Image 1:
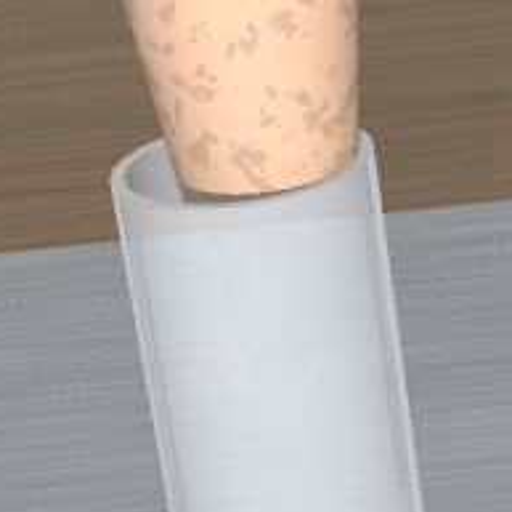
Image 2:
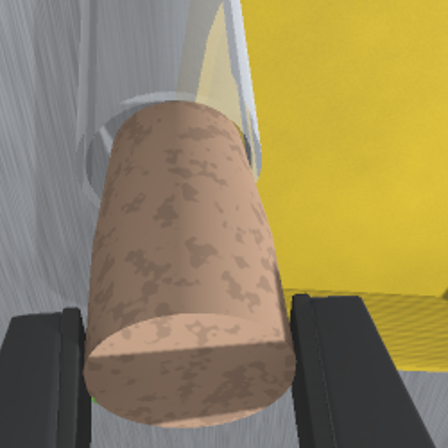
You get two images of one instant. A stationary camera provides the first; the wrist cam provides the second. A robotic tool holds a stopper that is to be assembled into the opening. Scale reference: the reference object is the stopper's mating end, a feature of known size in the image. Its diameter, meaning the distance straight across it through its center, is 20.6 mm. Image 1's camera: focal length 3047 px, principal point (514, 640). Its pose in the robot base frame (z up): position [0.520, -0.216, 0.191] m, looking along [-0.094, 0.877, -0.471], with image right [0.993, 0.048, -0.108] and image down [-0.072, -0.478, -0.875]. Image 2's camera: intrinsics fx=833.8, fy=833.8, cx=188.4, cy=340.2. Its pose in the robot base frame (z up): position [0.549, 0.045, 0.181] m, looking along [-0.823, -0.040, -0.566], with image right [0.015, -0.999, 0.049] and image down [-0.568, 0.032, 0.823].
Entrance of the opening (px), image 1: (241, 161)
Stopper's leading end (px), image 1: (267, 160)
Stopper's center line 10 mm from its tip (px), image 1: (250, 52)
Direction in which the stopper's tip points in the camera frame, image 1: [0.11, 0.88, 0.47]
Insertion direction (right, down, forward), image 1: [0.11, 0.88, 0.47]
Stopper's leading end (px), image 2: (177, 153)
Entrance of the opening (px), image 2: (169, 167)
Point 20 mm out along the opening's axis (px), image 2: (175, 291)
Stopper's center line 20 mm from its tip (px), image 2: (184, 278)
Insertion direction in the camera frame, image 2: [-0.05, -0.82, 0.57]
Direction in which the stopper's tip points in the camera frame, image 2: [-0.05, -0.82, 0.57]
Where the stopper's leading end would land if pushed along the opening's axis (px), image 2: (177, 152)
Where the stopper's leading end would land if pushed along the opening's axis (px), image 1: (267, 162)
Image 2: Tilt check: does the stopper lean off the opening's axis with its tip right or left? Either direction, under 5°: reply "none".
none
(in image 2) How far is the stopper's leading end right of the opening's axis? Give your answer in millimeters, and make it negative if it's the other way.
+1
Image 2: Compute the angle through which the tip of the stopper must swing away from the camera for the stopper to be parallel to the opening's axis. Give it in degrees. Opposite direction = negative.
0
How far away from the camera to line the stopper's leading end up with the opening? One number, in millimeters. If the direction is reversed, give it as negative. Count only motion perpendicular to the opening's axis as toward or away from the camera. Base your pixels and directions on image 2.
+2
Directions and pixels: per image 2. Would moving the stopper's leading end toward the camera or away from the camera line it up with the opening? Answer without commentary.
Away
